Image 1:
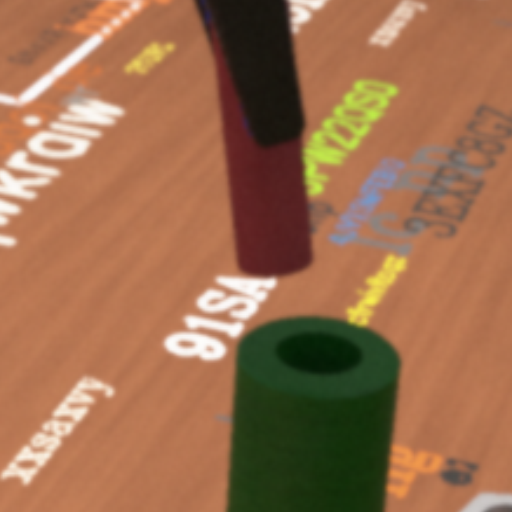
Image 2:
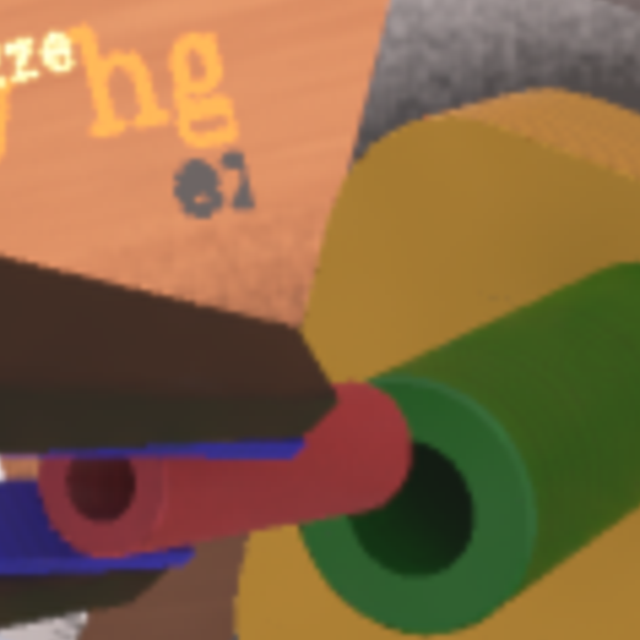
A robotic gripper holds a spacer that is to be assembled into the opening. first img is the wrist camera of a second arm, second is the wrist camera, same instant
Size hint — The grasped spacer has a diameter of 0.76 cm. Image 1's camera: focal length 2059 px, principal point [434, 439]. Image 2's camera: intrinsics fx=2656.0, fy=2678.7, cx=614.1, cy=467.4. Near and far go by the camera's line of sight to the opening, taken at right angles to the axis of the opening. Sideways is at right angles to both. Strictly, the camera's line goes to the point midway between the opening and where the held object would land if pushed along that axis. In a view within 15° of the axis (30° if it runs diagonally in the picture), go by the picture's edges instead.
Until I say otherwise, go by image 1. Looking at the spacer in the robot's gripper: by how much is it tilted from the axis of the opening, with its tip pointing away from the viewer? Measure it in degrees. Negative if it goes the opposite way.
-3
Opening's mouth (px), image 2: [409, 508]
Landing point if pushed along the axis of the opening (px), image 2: [411, 415]
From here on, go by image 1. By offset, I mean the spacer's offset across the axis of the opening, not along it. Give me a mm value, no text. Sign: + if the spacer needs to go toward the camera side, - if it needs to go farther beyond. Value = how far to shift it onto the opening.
3.0
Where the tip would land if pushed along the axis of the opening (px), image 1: [270, 334]
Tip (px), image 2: [352, 446]
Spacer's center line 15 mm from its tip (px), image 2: [220, 465]
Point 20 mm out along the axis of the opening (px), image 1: [335, 169]
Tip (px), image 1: [275, 261]
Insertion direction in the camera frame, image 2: [0.35, -0.23, 0.91]
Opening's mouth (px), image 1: [319, 353]
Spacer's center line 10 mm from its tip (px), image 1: [265, 166]
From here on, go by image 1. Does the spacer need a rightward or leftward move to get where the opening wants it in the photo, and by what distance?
Rightward, 5.0 mm
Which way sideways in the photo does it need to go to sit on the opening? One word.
right
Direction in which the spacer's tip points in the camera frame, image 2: [0.38, -0.07, 0.92]
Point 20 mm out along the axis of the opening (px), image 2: [256, 600]
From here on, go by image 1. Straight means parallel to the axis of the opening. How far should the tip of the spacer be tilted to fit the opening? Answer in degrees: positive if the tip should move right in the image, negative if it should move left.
-9°
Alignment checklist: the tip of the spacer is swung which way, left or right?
right
